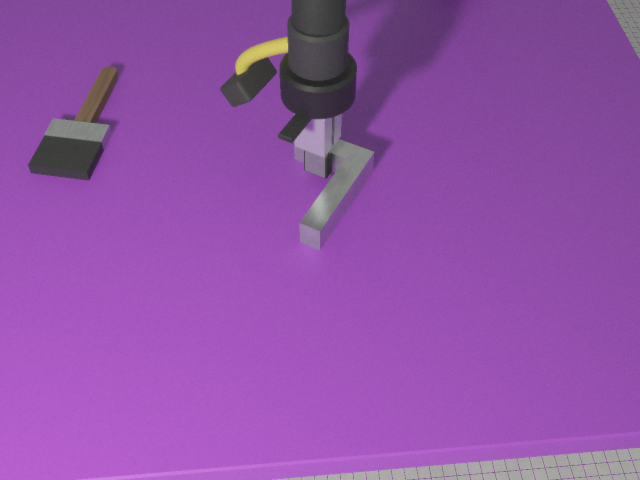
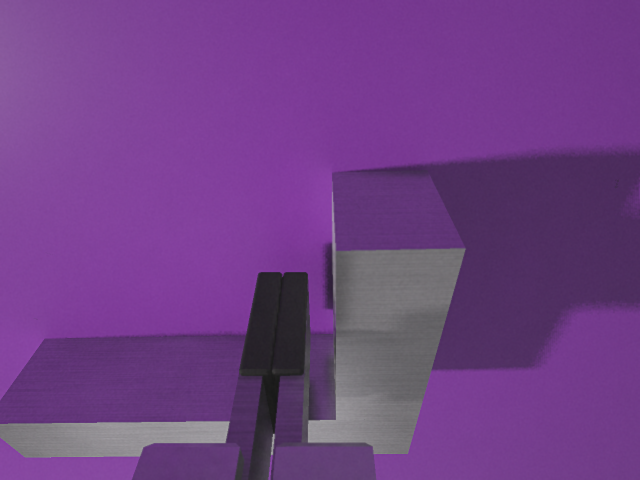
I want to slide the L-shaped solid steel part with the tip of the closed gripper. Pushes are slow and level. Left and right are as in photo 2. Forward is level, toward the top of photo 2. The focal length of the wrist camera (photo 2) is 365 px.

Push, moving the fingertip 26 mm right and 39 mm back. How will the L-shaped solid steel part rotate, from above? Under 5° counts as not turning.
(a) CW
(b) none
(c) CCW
a
